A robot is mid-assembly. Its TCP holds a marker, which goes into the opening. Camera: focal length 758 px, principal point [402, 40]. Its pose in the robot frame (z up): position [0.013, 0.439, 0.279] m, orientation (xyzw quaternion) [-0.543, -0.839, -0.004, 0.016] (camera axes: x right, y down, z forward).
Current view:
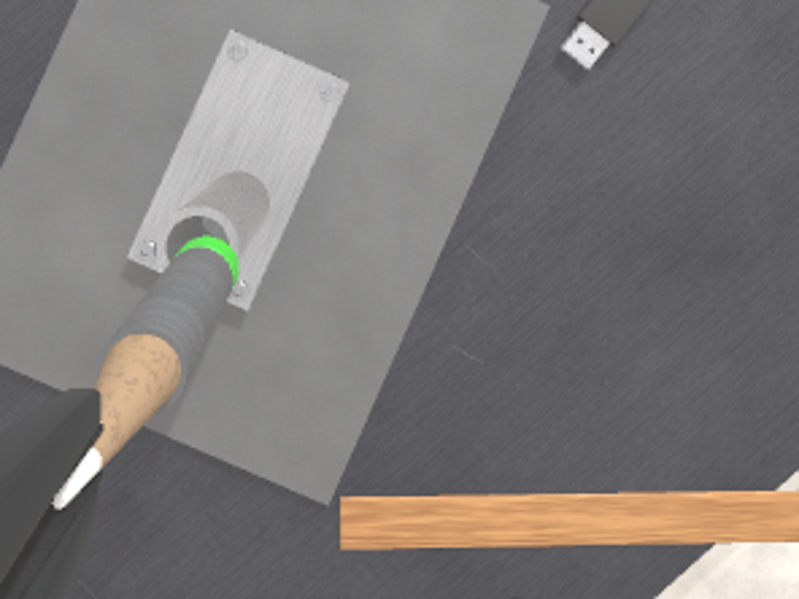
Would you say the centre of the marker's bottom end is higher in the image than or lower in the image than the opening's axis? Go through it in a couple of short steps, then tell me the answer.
Leading end at [207, 266], opening at [197, 247]
Gap along the axis ≈ 12.3 mm
Pushed straight in, it lands at [218, 253]
Its miss has a component of 6.6 px down in the image
Scale that way ≈ 3.78 px/mm
Offset = 6.6 / 3.78 = 1.7 mm
So: Lower
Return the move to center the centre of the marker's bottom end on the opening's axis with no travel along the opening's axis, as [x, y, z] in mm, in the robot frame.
[0.6, -5.6, 0.0]
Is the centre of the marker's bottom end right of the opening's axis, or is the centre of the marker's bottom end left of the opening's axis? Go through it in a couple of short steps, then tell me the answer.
Leading end at [207, 266], opening at [197, 247]
Gap along the axis ≈ 12.3 mm
Pushed straight in, it lands at [218, 253]
Its miss has a component of 20.4 px right
Scale that way ≈ 3.8 px/mm
Offset = 20.4 / 3.8 = 5.4 mm
So: Right
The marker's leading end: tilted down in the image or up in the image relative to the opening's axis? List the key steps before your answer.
Leading end at [207, 266]
50 mm back along its center line: [146, 363]
If it were straight, that would be at [145, 345]
The difference has a component of 18.9 px down in the image
At about 5.48 px/mm, that's 18.9 / 5.48 = 3.4 mm
Its tail end leans asin(3.4 / 50) = 4° that way, so its leading end points up in the image
So: Up
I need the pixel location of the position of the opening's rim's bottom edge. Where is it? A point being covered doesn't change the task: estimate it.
[197, 278]
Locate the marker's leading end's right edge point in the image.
[235, 266]
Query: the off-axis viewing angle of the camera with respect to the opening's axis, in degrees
19°
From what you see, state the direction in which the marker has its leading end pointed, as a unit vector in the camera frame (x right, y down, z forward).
[-0.03, -0.06, 1.00]
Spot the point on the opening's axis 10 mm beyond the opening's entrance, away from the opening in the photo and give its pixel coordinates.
[188, 257]
